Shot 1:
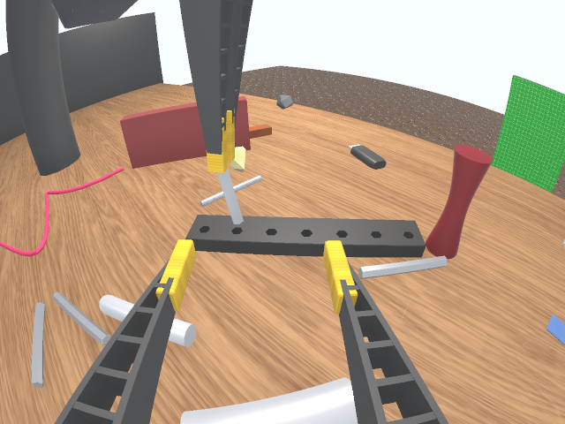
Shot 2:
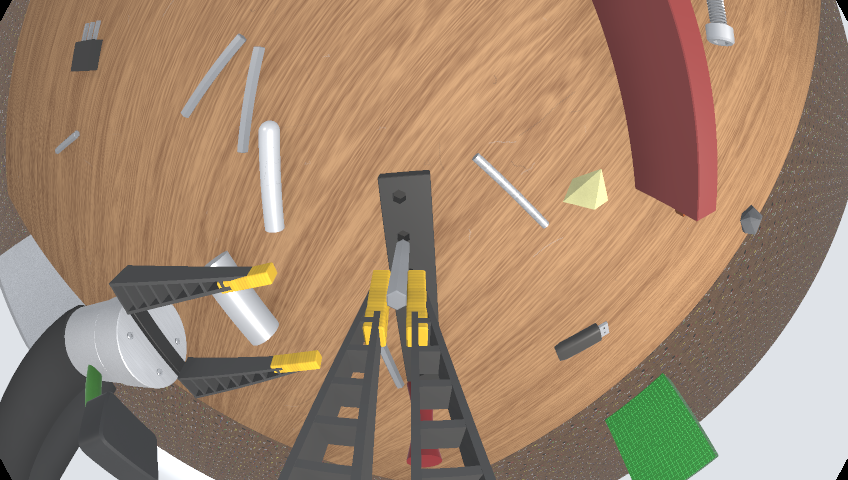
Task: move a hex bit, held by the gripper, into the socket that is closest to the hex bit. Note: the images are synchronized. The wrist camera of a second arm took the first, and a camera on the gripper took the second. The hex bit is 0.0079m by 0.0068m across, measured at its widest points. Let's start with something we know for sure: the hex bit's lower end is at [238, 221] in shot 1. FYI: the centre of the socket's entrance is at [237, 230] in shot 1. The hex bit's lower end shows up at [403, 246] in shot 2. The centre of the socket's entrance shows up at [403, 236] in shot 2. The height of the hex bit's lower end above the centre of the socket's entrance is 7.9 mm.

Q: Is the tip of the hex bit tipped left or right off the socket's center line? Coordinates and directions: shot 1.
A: Right
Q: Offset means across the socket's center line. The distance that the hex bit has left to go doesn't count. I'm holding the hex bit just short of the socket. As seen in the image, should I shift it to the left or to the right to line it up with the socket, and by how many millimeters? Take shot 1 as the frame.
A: To the left, 2 mm
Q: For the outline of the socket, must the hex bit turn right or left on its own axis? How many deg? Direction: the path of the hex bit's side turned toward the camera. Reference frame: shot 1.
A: Right, 5°
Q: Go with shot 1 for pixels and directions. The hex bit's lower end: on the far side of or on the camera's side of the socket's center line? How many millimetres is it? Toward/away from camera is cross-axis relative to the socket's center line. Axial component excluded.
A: Camera's side, 1 mm
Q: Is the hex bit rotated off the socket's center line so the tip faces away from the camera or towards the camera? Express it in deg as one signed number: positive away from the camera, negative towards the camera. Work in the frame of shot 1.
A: -3
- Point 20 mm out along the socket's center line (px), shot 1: [233, 206]
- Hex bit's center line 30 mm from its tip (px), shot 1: [225, 182]
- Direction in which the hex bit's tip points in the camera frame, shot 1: [0.17, 0.81, 0.56]
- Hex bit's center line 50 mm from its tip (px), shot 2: [398, 285]
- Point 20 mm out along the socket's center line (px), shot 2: [401, 253]
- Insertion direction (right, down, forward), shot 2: [-0.03, -0.42, 0.91]
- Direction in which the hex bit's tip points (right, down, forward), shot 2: [-0.03, -0.28, 0.96]
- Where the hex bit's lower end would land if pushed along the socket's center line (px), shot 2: [403, 239]
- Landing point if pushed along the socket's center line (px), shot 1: [239, 230]
